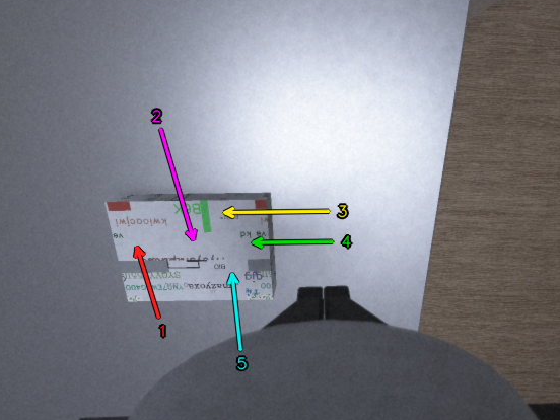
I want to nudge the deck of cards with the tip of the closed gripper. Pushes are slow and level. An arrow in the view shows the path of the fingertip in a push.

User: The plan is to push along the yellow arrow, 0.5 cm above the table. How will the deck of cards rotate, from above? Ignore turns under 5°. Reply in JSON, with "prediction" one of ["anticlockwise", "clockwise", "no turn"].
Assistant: {"prediction": "anticlockwise"}
